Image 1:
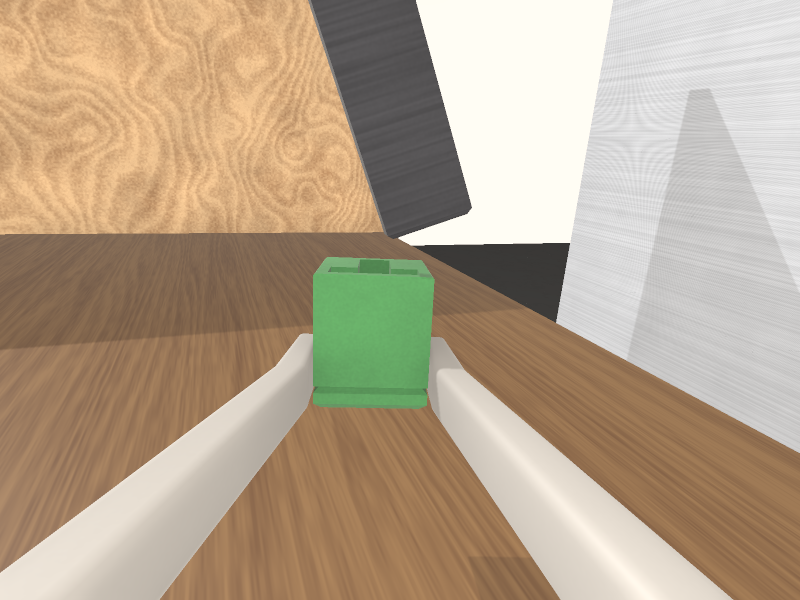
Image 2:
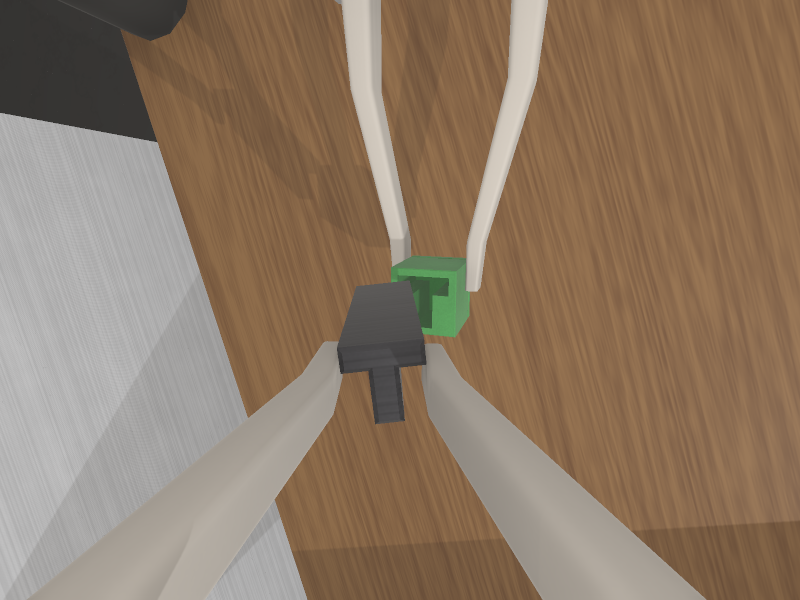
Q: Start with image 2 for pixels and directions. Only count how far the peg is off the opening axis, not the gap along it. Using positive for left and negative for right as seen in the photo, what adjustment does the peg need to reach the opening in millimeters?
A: -12.1 mm

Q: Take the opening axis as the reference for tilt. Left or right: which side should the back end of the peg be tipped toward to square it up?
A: Left

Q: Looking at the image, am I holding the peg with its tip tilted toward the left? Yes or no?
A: Yes

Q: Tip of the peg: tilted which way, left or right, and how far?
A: 20.2° to the left

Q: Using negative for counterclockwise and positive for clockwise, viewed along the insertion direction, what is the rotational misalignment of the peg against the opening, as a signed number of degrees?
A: -5.7°
